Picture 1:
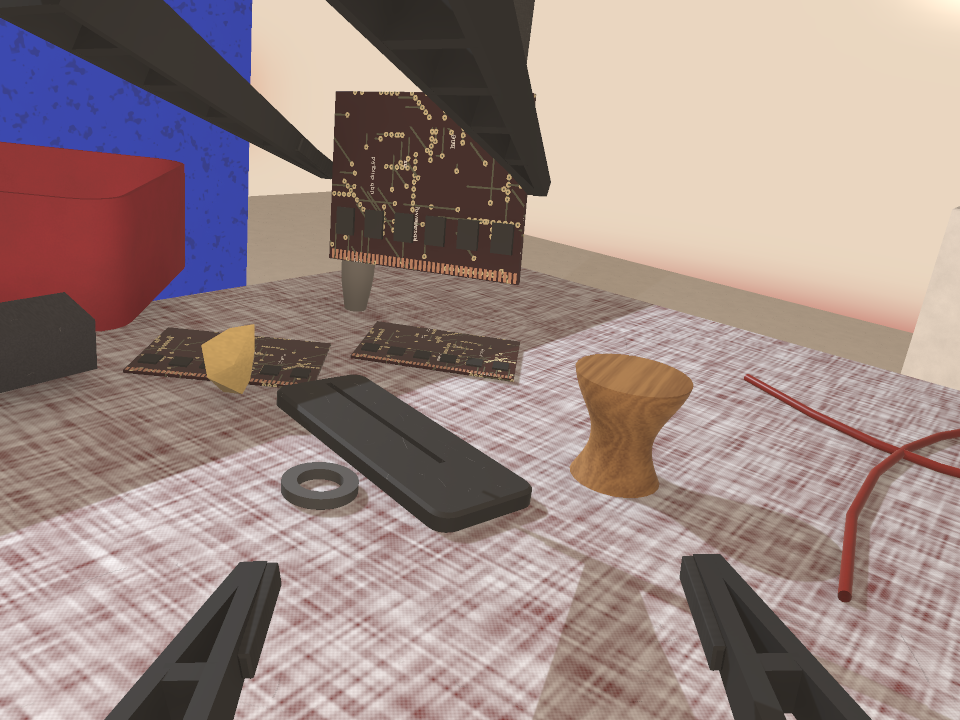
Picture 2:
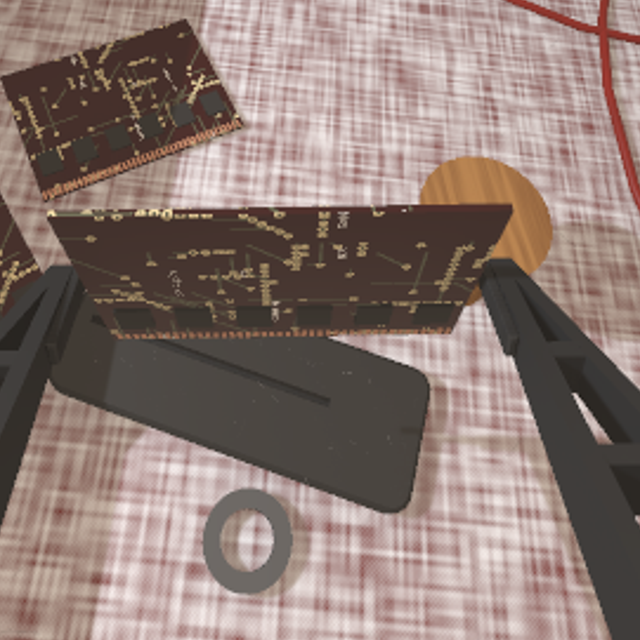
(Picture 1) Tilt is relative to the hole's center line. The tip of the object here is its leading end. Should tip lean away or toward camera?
away

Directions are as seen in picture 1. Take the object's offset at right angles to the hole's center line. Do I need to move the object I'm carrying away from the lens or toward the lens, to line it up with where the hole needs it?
I need to move it away from the lens.

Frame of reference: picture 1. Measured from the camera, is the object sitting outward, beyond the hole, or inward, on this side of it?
Inward

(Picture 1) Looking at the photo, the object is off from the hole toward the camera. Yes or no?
Yes

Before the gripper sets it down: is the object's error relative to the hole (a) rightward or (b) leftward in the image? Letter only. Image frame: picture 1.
a

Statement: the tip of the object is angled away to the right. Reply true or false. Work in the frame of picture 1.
true

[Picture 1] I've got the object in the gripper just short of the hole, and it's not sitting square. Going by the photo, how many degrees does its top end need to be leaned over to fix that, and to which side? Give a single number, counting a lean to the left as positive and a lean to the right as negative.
-2°
